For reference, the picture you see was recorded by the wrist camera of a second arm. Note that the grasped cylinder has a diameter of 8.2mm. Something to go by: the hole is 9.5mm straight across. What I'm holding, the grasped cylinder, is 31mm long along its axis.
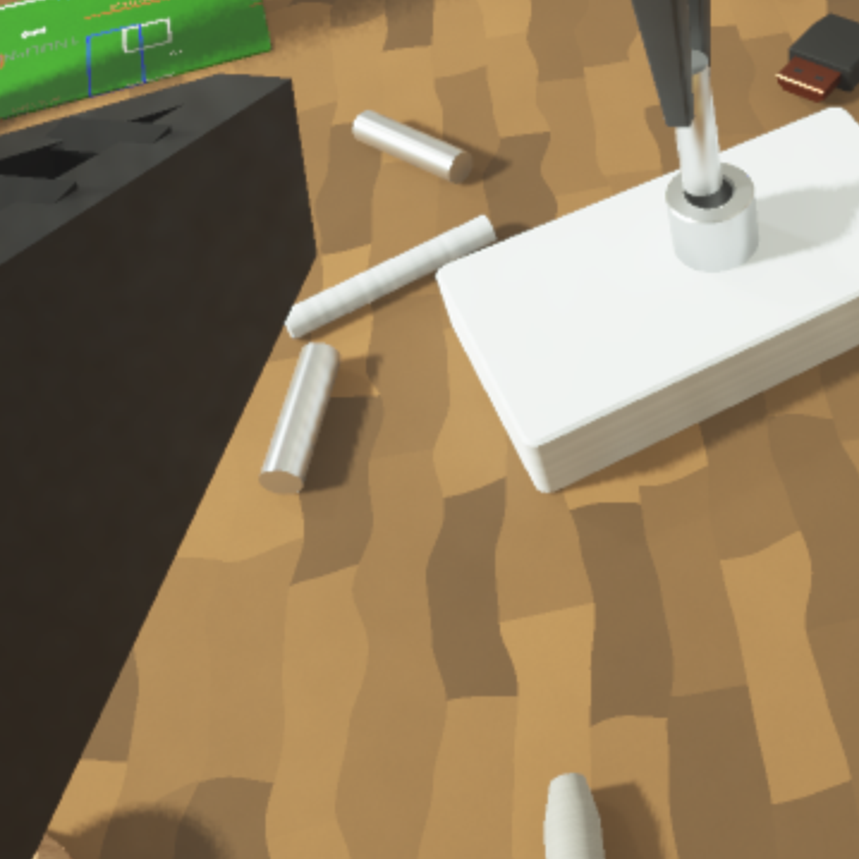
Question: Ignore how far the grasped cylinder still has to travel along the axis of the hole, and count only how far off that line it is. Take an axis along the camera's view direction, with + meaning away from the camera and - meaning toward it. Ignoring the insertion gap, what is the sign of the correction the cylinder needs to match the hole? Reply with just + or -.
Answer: -

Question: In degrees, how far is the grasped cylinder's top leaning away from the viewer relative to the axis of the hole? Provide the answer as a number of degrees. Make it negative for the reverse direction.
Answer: 0
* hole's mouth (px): (709, 190)
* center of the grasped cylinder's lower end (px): (702, 182)
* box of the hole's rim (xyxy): [686, 175, 732, 206]
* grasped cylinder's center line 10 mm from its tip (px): (697, 146)
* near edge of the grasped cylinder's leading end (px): (704, 195)

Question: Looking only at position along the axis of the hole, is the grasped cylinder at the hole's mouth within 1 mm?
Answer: yes
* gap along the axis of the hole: 0 mm
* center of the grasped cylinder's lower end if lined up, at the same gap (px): (709, 190)
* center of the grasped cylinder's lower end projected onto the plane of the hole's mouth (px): (702, 182)
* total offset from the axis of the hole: 3 mm
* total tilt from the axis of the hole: 0°
